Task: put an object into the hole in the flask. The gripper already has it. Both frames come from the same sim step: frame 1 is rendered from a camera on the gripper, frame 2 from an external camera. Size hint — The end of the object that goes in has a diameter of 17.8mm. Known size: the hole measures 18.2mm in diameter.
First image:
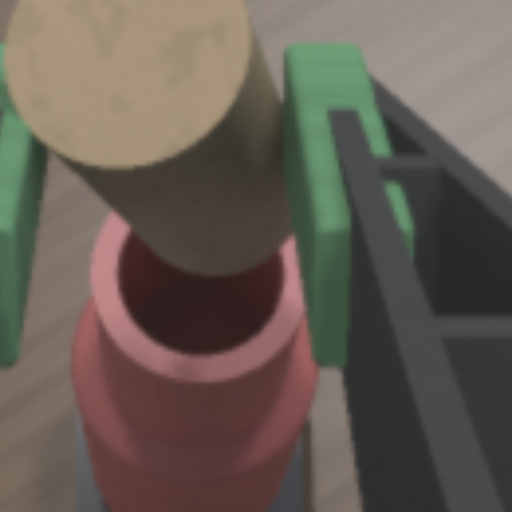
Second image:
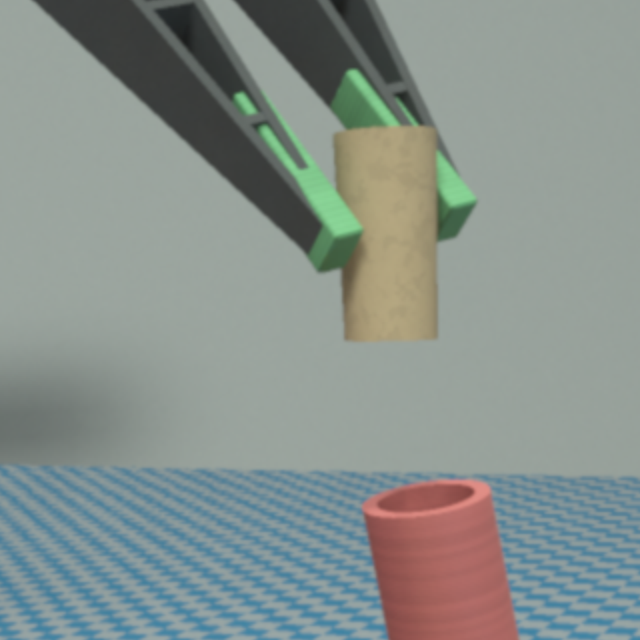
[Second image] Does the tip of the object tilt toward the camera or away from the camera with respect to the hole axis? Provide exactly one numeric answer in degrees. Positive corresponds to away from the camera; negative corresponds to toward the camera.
-8
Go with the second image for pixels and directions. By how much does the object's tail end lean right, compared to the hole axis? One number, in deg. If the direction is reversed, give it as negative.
9
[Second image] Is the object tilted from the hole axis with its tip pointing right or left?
left
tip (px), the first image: (218, 187)
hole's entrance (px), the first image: (200, 273)
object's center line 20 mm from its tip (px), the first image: (175, 122)
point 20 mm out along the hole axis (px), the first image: (204, 222)
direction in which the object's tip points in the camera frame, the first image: [0.20, 0.31, 0.93]
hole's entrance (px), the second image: (425, 497)
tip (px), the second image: (390, 339)
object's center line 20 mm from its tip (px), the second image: (387, 232)
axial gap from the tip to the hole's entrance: 30.8 mm
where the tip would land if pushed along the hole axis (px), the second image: (422, 499)
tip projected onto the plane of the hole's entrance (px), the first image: (210, 269)
